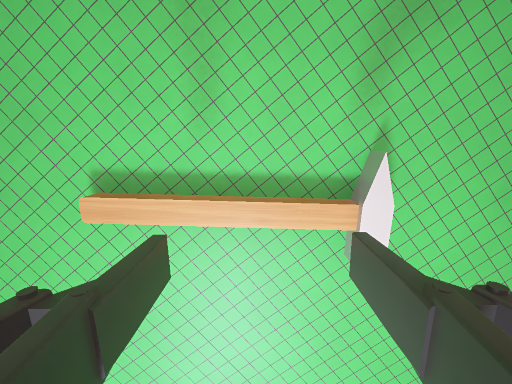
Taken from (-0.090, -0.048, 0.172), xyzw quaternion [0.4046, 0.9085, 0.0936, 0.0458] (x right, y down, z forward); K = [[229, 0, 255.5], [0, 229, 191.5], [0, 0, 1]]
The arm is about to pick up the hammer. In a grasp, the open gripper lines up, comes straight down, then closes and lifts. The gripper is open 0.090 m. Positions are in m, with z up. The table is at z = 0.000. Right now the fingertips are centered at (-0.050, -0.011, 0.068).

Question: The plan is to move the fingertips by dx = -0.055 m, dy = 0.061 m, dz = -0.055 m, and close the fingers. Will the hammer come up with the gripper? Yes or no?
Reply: No

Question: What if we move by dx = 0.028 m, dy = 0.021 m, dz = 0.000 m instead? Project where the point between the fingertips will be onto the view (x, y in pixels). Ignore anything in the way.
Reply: (253, 317)

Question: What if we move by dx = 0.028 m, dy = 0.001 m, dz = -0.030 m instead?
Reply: (230, 265)

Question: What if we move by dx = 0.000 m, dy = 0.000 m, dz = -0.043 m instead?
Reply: (258, 225)

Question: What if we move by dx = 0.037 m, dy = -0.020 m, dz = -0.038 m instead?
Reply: (199, 247)

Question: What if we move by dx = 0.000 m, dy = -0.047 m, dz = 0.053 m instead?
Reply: (117, 242)

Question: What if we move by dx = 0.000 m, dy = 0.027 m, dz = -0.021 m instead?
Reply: (292, 266)

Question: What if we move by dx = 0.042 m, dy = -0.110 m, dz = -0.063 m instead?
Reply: (109, 160)
